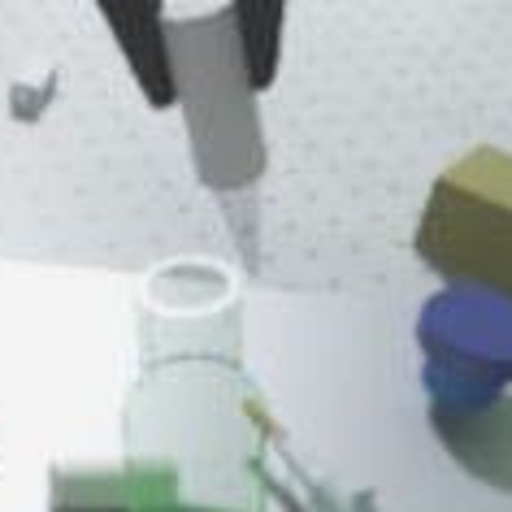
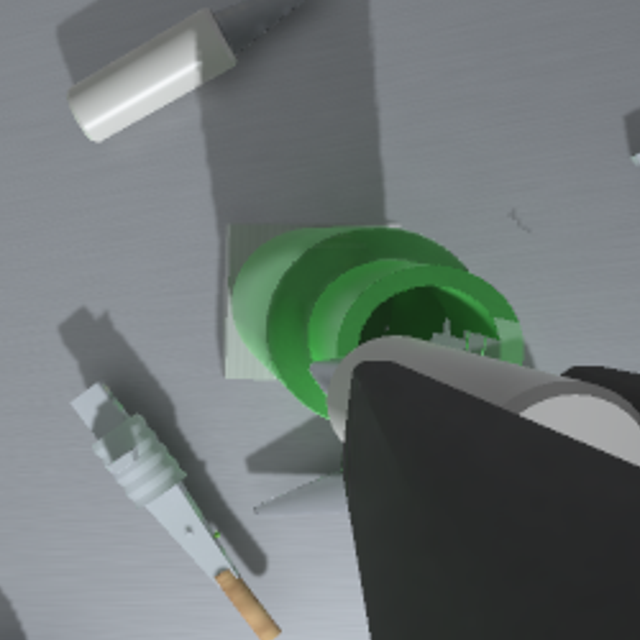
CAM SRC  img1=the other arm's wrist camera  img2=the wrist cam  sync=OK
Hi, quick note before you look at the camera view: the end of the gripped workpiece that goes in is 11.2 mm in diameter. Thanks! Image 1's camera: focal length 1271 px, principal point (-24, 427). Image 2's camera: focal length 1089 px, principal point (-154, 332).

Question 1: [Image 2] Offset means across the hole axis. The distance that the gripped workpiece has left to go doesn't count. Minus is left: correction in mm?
14 mm
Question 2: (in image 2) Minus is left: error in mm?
-14 mm
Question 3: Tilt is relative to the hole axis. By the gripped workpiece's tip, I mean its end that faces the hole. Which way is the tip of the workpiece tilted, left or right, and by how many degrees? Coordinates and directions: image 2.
Left, 10 degrees
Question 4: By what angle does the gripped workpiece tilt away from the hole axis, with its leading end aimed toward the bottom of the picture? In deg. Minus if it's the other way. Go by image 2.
-1
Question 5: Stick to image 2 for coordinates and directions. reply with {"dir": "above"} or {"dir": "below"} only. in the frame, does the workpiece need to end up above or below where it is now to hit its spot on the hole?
{"dir": "above"}
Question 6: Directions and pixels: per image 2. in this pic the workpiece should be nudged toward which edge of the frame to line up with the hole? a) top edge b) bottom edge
a
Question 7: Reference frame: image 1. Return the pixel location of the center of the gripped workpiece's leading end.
(255, 275)
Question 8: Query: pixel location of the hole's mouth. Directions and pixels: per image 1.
(187, 285)
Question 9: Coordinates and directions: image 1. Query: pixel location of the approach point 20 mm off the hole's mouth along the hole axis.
(184, 204)
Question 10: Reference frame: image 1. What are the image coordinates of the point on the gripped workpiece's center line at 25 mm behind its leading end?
(233, 172)
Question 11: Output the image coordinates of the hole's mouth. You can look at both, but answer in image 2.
(428, 350)
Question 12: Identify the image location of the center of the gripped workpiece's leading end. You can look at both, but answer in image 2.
(317, 368)
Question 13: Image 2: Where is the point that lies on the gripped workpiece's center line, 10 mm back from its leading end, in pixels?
(343, 379)
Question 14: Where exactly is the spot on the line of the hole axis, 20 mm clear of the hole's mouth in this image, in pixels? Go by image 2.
(472, 368)
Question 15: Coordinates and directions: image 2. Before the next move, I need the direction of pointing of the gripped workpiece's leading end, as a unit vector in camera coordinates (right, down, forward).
[0.08, -0.11, 0.99]
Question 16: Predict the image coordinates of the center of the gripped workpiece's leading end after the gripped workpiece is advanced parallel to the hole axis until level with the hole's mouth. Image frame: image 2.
(316, 368)
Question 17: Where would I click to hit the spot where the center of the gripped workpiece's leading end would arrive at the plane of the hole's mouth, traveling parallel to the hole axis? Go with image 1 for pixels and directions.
(255, 279)
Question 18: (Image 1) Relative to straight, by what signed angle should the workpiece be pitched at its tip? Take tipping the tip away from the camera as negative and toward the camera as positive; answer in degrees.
-2°
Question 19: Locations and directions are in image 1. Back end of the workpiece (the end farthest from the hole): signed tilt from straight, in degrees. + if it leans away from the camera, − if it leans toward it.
2°
